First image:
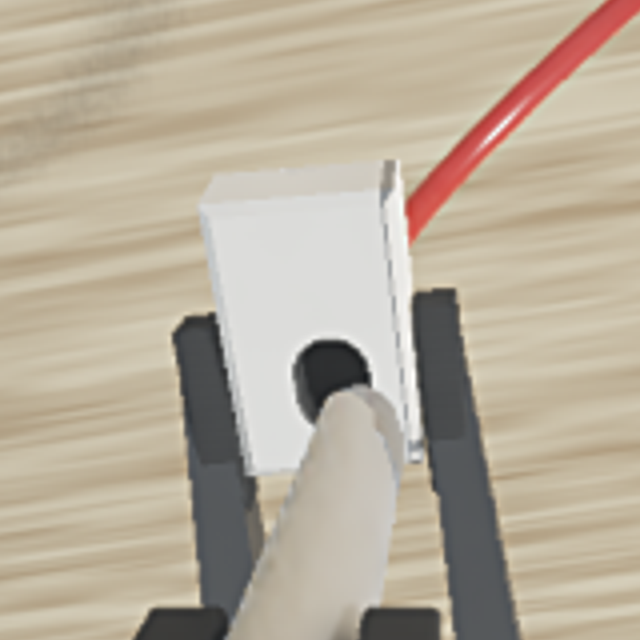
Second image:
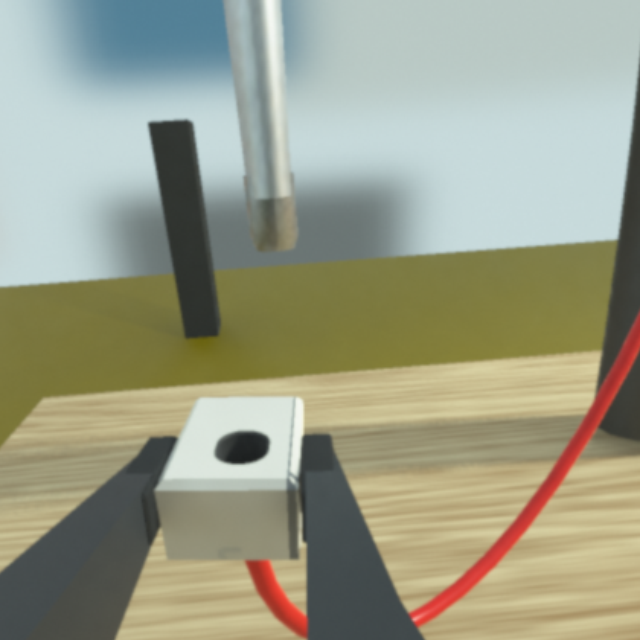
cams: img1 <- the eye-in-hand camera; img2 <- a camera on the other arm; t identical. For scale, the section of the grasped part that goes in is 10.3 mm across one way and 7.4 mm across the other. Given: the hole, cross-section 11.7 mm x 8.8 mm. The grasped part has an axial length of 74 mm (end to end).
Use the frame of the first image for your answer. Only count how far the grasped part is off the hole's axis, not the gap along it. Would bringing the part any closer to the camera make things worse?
Yes
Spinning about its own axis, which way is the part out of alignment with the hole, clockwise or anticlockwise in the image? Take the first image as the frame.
It's out anticlockwise.
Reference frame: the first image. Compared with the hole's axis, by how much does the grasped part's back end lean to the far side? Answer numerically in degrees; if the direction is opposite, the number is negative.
-0.1
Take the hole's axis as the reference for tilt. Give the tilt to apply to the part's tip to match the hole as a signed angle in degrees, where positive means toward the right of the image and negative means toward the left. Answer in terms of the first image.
-3.3°
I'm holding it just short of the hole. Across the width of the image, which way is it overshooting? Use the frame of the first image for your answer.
To the right.
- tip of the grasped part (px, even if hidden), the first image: (367,426)
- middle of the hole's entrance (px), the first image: (333,386)
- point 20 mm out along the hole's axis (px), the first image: (321,452)
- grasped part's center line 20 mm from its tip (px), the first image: (344,512)
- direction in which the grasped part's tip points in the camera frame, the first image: [0.03, -0.51, 0.86]
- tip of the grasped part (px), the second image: (274,247)
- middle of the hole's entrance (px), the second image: (242,446)
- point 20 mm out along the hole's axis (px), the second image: (233,337)
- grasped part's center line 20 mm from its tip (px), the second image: (261,99)
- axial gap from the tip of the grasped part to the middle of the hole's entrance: 32 mm
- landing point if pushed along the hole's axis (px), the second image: (282,426)
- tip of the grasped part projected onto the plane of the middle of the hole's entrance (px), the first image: (379,321)
